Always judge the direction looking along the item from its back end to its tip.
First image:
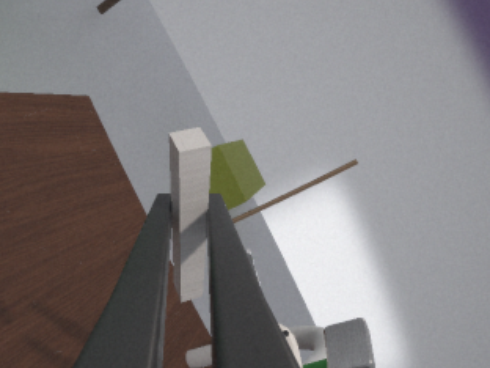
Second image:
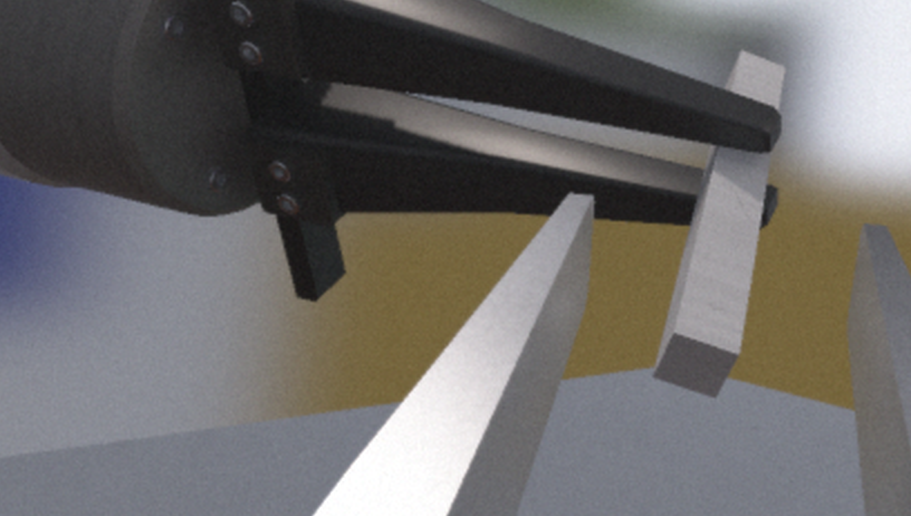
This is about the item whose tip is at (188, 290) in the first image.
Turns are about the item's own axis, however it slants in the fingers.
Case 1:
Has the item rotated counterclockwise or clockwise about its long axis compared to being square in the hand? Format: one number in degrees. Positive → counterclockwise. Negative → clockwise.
+20
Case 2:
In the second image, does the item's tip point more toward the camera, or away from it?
toward
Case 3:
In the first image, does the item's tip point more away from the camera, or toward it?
away
